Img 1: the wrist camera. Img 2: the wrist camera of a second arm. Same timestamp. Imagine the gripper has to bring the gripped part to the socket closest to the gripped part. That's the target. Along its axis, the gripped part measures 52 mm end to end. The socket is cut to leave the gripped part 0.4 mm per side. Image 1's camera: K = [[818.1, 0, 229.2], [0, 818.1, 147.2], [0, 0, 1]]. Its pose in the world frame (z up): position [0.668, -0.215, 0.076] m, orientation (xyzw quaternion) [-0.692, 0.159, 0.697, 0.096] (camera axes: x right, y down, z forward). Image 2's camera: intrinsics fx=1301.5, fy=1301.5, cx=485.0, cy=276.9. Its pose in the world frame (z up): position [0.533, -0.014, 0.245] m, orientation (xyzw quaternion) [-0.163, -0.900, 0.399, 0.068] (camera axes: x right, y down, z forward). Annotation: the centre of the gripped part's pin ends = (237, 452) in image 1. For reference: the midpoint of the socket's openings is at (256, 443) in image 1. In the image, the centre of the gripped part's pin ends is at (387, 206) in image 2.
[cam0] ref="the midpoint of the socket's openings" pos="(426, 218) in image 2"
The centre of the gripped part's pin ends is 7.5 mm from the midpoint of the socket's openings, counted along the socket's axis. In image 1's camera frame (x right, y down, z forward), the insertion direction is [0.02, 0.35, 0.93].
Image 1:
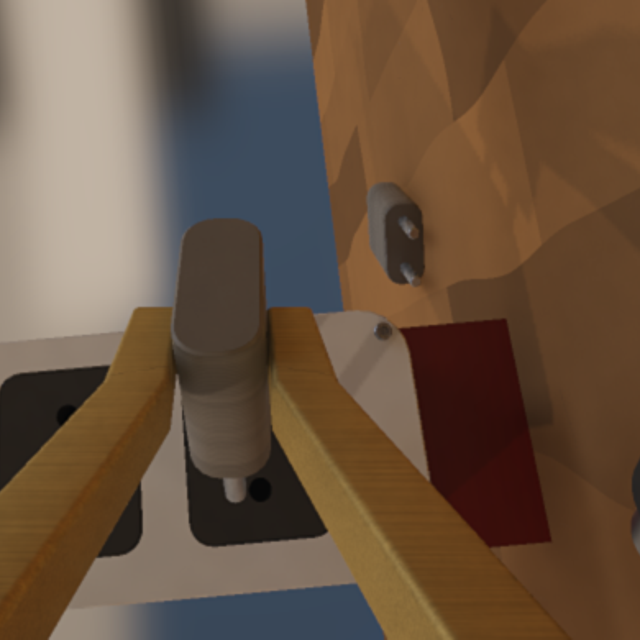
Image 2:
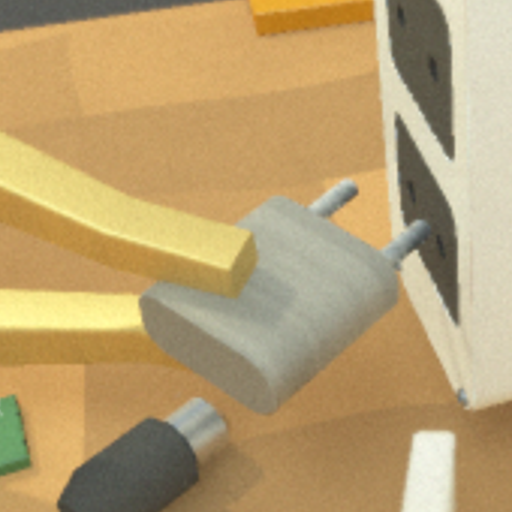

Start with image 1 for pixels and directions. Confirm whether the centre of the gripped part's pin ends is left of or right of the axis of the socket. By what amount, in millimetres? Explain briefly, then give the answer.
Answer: Tip at (237, 452), socket at (256, 443)
Gap along the axis ≈ 7.5 mm
Pushed straight in, it lands at (237, 452)
Its miss has a component of 18.6 px left
Scale that way ≈ 4.5 px/mm
Offset = 18.6 / 4.5 = 4.1 mm
Final answer: 4.1 mm left
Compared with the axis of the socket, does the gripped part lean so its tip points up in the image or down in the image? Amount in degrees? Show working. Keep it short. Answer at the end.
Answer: Tip at (237, 452)
50 mm back along its center line: (219, 286)
If it were straight, that would be at (232, 450)
The difference has a component of 169.3 px up in the image
At about 6.15 px/mm, that's 169.3 / 6.15 = 27.5 mm
Its tail end leans asin(27.5 / 50) = 33° that way, so its tip points down in the image
Final answer: 33 degrees down
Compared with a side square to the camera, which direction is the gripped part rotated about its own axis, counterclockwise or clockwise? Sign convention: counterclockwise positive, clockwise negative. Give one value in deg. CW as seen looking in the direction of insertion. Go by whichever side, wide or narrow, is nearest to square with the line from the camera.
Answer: -7
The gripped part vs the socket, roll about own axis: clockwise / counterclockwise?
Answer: clockwise
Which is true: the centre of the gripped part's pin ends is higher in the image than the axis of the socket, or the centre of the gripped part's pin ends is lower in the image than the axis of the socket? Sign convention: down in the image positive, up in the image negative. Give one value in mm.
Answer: 1.9
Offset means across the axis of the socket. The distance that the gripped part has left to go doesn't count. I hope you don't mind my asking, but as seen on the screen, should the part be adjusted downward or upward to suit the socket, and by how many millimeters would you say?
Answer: Upward, 1.9 mm
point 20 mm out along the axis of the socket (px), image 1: (256, 442)
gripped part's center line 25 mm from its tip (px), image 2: (304, 273)
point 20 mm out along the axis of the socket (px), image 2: (332, 241)
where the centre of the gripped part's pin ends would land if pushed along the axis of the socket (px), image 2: (422, 198)
